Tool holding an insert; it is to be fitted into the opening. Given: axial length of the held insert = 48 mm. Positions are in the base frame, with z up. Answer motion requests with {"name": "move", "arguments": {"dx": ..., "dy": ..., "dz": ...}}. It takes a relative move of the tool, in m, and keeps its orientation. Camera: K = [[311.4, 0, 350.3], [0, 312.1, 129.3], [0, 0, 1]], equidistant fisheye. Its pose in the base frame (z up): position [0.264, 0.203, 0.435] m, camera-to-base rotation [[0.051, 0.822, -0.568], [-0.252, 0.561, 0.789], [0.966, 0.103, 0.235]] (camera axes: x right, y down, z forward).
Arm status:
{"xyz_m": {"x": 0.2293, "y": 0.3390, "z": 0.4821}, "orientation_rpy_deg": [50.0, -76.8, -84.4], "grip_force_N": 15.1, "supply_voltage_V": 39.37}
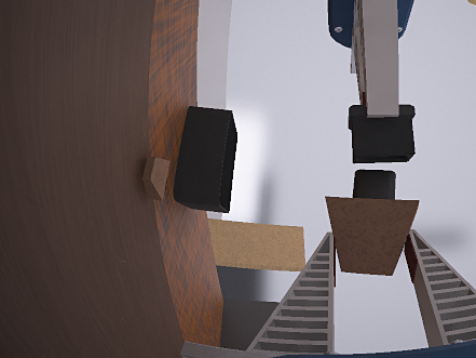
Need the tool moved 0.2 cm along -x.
{"name": "move", "arguments": {"dx": -0.0020, "dy": 0.0000, "dz": 0.0000}}
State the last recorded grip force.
15.1 N
